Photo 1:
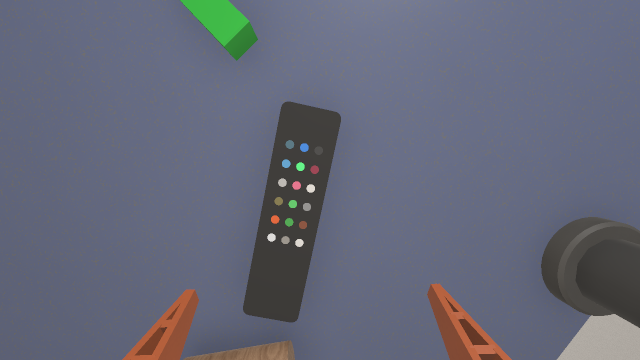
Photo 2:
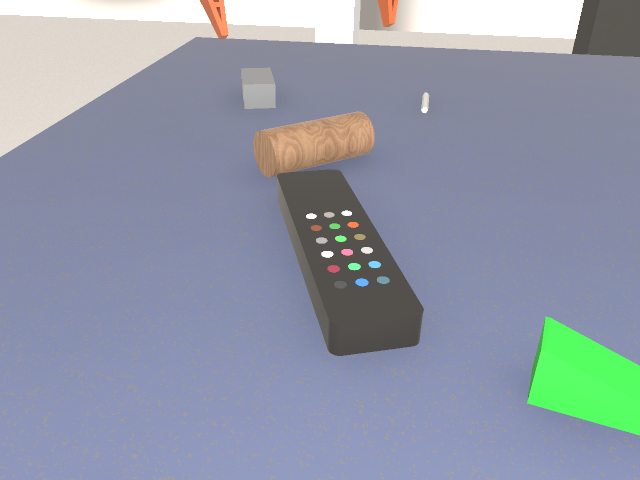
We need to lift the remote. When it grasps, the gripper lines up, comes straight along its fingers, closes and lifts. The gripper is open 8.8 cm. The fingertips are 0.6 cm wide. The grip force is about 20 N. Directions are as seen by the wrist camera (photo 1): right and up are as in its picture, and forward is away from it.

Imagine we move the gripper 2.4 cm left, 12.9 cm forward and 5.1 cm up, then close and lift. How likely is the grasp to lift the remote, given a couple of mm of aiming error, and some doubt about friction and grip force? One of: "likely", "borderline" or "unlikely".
likely
